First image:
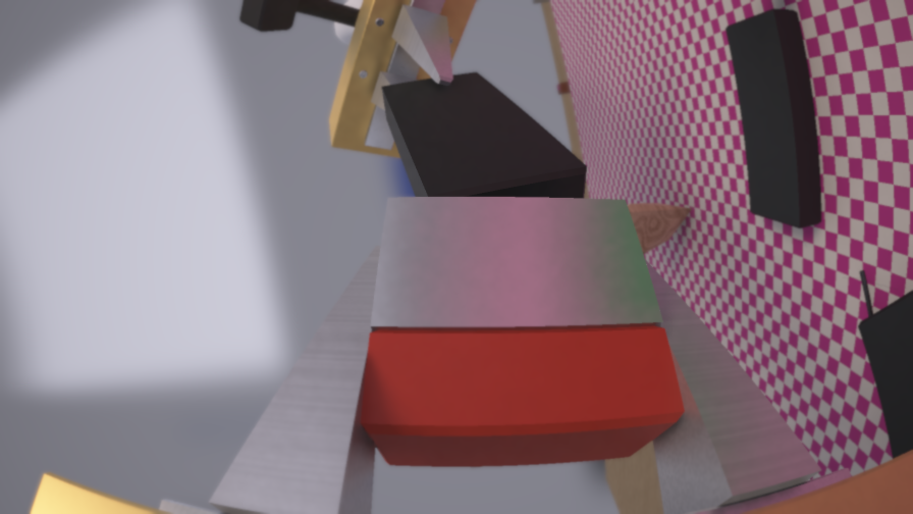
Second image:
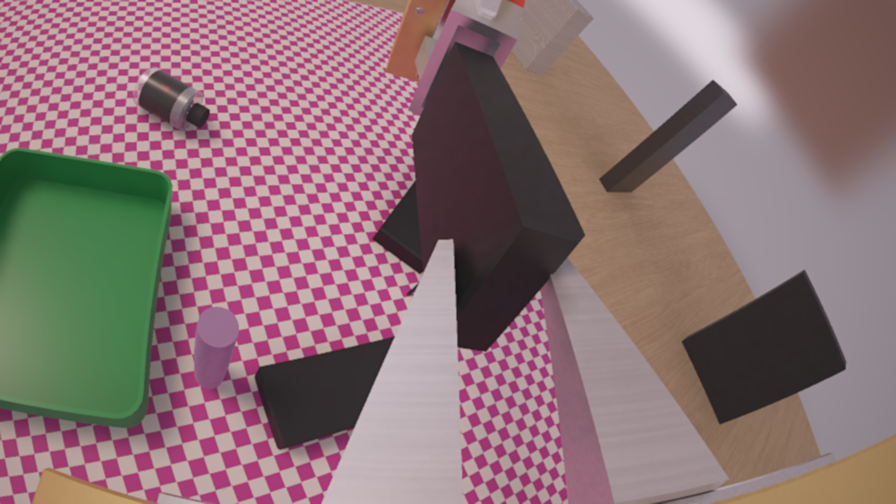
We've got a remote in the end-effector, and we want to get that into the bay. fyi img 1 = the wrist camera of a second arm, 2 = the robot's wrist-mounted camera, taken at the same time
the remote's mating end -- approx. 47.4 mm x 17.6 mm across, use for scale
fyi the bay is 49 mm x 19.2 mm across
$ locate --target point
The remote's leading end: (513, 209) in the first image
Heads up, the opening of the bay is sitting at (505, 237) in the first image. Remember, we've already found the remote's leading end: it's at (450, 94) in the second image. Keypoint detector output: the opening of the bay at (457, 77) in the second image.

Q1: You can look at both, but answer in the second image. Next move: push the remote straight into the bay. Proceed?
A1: Not yet. Tilt the remote's tail end 14° to the left and 14° further from the camera, pivoting on its tip. Turn it 3° anticlockwise, as seen from its tail end. Shift the remote 3.2 mm nearer to the camera. Then guide it straight in.

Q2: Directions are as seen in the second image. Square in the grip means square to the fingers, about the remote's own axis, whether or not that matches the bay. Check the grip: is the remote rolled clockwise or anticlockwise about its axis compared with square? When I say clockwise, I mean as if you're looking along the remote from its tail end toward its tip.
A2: Clockwise
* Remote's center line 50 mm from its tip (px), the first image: (465, 141)
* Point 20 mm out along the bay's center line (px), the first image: (500, 186)
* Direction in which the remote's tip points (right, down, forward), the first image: [0.26, 0.59, -0.76]
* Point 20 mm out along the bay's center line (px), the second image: (448, 101)
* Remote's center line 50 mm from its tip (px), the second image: (466, 156)
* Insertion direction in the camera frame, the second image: [0.21, -0.80, 0.57]
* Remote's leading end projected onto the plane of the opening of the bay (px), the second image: (455, 82)
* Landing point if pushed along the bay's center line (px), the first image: (517, 237)
